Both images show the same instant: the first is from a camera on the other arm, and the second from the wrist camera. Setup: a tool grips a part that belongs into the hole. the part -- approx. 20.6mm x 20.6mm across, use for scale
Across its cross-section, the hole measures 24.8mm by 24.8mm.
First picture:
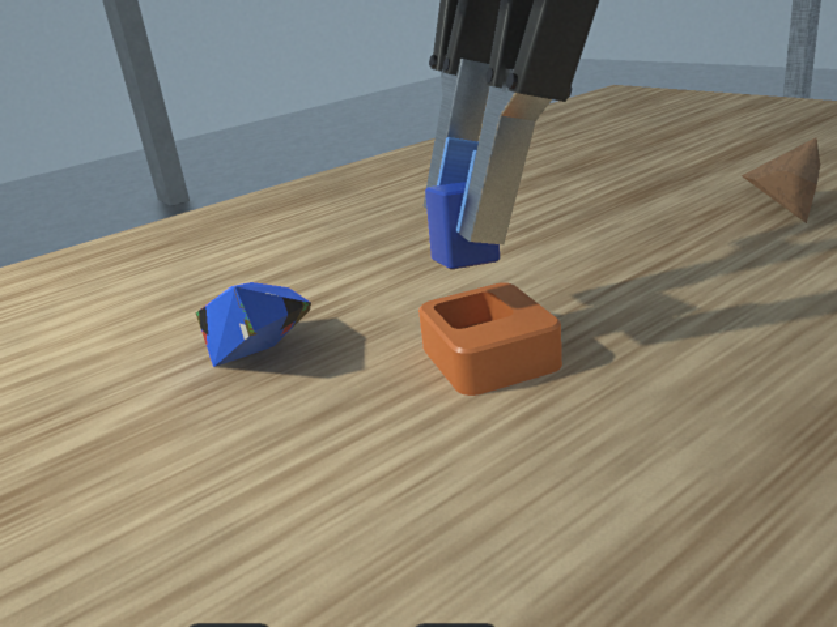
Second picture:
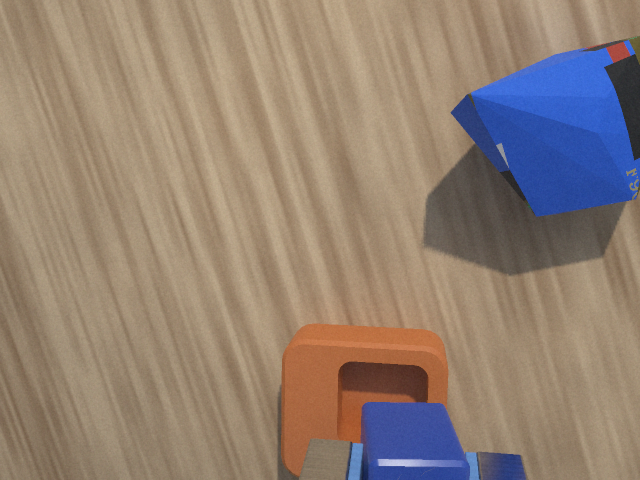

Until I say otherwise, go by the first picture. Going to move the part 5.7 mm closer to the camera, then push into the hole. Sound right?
No. Swing the part's tail end 9 degrees closer to the camera, pivoting on its leading end. Then make that move, and guide it straight in.

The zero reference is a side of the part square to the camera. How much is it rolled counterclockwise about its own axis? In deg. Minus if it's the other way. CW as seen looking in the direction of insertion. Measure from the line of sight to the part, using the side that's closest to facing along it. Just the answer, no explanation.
21
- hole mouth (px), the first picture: [472, 309]
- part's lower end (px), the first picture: [465, 260]
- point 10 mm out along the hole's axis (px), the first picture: [470, 285]
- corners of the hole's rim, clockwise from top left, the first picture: [430, 305], [489, 290], [517, 314], [454, 331]
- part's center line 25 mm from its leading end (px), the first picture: [460, 193]
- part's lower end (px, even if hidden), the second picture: [402, 439]
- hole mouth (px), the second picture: [381, 406]
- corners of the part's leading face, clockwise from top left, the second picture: [365, 403], [441, 404], [437, 474], [363, 472]
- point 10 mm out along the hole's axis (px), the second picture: [380, 421]
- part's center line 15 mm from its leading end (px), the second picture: [410, 473]
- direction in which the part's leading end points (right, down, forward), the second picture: [0.01, -0.21, 0.98]
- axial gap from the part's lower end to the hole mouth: 17.6 mm
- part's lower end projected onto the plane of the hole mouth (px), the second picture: [402, 411]
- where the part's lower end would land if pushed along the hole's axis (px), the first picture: [469, 303]

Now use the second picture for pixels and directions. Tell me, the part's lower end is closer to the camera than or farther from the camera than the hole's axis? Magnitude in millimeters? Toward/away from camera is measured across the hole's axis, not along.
farther, 0.8 mm

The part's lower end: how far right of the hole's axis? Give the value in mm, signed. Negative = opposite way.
5.8

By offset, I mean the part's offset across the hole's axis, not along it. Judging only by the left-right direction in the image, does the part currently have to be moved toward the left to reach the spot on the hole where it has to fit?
Yes
